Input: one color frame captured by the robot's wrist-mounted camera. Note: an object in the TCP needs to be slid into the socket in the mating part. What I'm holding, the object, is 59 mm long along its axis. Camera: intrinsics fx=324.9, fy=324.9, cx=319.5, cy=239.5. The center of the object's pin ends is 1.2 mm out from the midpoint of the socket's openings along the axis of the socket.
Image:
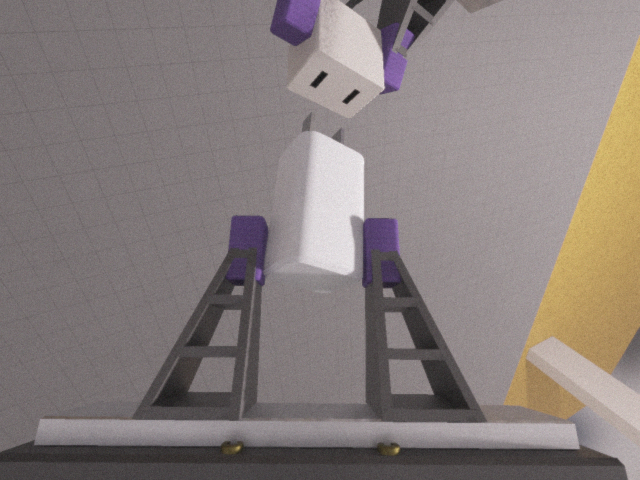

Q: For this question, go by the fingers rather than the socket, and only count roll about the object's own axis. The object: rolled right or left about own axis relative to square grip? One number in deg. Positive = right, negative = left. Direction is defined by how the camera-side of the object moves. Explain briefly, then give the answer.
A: Across its leading end, its midline runs from (307,115) to (339,133)
Square in the fingers, that would run from (304,123) to (343,126)
So it's rolled about 32° right
Answer: +32
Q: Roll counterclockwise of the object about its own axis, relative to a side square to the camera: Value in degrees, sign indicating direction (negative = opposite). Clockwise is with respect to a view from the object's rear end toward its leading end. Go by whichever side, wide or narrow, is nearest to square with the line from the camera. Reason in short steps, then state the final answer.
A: Across its leading end, its midline runs from (307,115) to (339,133)
Square to the camera, that would run from (304,123) to (343,126)
So it's rolled about 30° clockwise
Answer: -30
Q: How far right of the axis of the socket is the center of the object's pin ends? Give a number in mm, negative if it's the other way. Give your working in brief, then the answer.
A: Leading end at (323,124), socket at (335,88)
Gap along the axis ≈ 1.2 mm
Pushed straight in, it lands at (324,122)
Its miss has a component of 11.2 px left
Scale that way ≈ 2.92 px/mm
Offset = 11.2 / 2.92 = 3.8 mm
Answer: -3.8
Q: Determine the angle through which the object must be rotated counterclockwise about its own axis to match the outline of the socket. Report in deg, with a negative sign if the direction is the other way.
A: -2
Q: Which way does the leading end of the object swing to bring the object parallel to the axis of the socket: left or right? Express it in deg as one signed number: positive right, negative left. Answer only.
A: -3
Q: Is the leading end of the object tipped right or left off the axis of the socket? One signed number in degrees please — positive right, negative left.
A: +3
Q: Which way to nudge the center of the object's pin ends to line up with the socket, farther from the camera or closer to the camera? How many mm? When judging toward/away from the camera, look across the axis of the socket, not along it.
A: 16.4 mm closer
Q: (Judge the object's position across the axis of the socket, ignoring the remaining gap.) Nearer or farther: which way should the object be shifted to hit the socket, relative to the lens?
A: Nearer
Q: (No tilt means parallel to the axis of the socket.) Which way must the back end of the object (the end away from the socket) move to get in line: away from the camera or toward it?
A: Away from the camera
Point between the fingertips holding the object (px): (314,223)
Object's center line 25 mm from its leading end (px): (319,181)
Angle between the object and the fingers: 8 degrees
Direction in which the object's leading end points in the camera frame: [0.06, -0.90, 0.43]
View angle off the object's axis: 45 degrees
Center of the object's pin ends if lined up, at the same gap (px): (335,91)
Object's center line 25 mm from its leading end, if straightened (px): (323,186)
